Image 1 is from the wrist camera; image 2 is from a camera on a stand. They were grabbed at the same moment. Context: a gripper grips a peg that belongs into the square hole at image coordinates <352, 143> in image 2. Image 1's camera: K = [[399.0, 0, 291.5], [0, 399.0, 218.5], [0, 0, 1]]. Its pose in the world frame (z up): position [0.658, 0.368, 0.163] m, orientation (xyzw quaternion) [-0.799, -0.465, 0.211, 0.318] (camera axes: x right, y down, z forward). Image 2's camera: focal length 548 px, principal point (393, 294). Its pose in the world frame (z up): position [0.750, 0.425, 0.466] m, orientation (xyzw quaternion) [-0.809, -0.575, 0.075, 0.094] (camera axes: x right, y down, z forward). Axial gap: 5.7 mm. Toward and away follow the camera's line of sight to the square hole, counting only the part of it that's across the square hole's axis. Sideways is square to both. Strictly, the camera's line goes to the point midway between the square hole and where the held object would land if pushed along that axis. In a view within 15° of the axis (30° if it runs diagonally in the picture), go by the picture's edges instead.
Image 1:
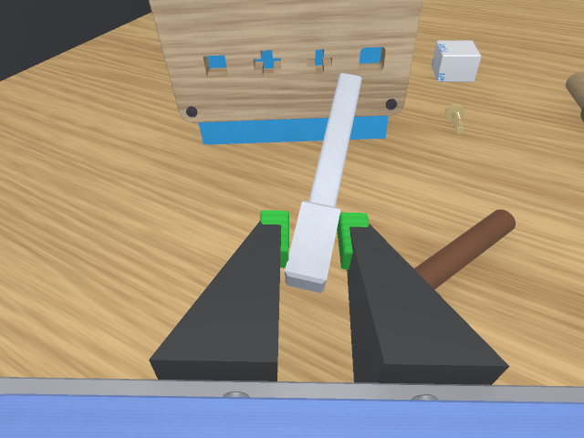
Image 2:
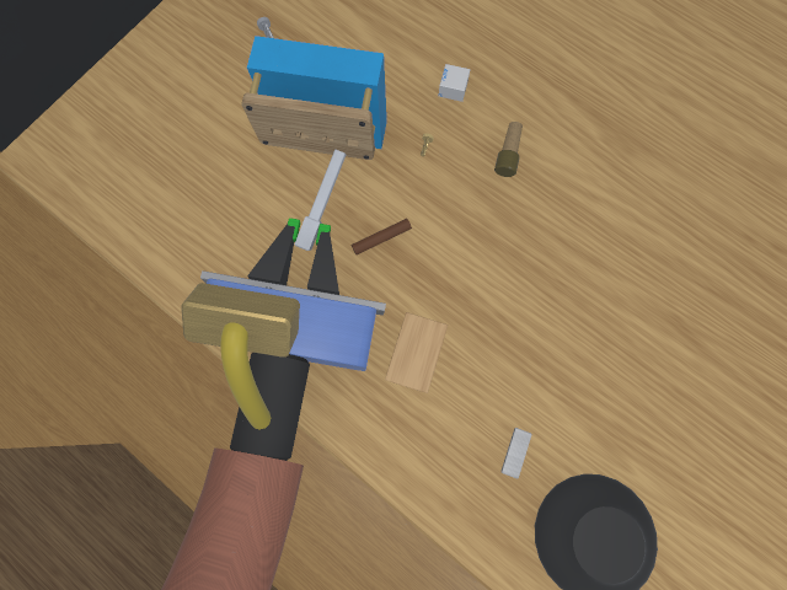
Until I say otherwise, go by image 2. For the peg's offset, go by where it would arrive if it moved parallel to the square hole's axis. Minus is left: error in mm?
-7.2 mm
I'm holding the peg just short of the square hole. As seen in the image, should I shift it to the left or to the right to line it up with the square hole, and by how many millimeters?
To the right, 7.2 mm
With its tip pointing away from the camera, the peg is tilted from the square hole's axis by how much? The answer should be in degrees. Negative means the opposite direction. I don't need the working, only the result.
-21
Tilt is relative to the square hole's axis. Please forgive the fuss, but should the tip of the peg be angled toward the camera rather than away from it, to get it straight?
No
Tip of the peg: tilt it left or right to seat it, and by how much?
Left by 10°
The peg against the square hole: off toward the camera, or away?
away
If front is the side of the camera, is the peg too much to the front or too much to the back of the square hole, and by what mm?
Too much to the back, 7.3 mm.
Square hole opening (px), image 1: (372, 60)
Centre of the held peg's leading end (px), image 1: (349, 83)
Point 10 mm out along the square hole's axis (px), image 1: (376, 72)
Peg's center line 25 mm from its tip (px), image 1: (337, 137)
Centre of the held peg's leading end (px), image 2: (340, 152)
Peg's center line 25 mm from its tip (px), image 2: (328, 183)
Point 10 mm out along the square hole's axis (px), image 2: (350, 155)
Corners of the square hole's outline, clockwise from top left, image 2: (345, 138), (358, 140), (359, 147), (346, 145)
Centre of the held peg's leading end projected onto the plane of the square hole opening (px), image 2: (342, 145)
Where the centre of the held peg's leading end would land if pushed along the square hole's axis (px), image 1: (347, 76)
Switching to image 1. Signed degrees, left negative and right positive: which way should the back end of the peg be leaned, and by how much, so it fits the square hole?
+19°
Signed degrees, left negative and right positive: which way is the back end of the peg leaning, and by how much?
-19°
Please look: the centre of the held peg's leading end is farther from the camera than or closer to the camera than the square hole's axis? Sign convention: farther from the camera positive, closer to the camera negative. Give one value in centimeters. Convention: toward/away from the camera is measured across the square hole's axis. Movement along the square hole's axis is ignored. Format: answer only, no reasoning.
0.28
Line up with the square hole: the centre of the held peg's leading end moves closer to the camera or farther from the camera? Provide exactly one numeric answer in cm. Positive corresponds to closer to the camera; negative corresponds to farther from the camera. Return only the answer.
0.28
